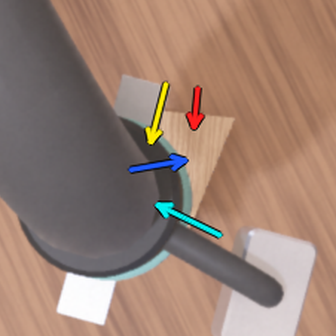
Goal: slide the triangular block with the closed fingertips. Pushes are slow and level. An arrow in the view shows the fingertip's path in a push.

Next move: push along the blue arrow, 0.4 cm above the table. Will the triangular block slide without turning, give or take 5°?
Yes

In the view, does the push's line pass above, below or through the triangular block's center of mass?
Through it
